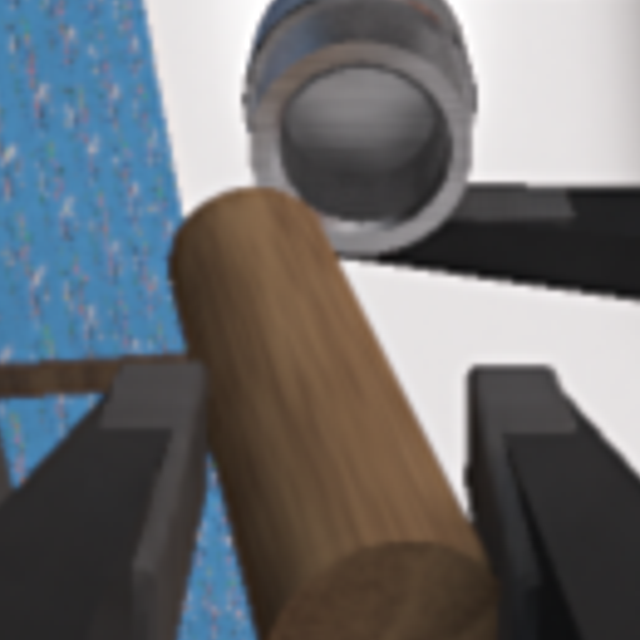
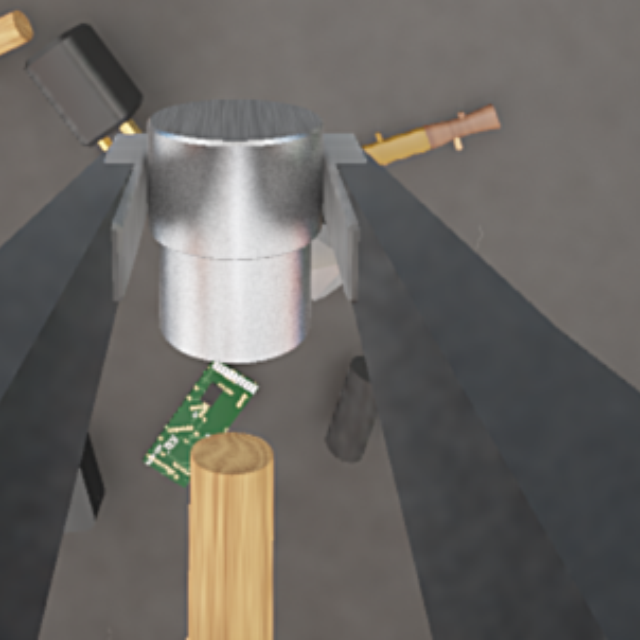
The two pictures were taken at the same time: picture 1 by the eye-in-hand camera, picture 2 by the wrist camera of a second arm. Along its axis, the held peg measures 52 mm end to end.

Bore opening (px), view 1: (360, 150)
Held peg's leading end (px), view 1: (249, 262)
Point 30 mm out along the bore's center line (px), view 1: (364, 276)
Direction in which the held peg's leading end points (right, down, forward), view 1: [-0.20, -0.30, 0.93]
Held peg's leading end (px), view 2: (232, 452)
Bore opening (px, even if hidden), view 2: (235, 317)
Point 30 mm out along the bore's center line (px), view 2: (235, 506)
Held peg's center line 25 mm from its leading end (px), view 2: (230, 617)
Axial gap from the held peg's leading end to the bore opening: 28.6 mm
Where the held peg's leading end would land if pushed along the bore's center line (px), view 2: (232, 286)
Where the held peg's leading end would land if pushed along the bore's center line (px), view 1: (265, 144)
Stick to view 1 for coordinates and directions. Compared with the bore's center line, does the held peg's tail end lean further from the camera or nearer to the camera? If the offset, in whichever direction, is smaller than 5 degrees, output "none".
none
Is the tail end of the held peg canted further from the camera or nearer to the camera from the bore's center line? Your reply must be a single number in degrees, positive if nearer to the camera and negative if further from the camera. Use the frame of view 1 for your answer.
1
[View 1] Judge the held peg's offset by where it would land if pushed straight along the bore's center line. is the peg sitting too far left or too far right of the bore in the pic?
too far left
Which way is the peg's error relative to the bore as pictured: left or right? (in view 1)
Left
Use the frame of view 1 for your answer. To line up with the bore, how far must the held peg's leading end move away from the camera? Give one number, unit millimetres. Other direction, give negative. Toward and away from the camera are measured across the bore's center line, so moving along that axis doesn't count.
0.1
